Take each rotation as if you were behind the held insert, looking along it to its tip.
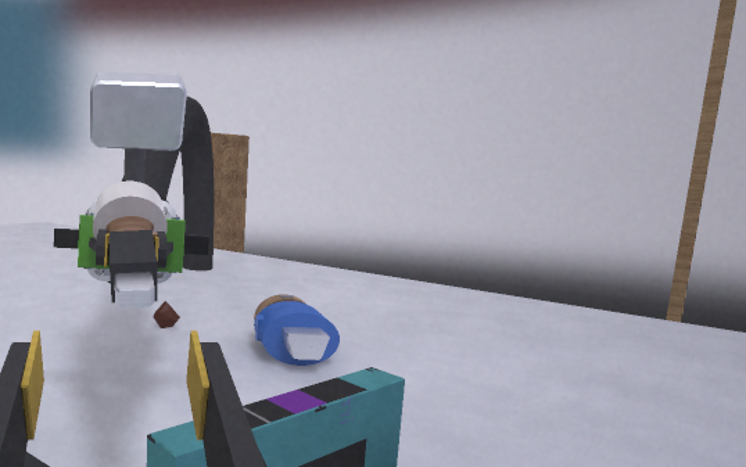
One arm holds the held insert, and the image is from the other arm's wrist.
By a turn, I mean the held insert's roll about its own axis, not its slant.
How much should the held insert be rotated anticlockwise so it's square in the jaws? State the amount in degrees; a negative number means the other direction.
4
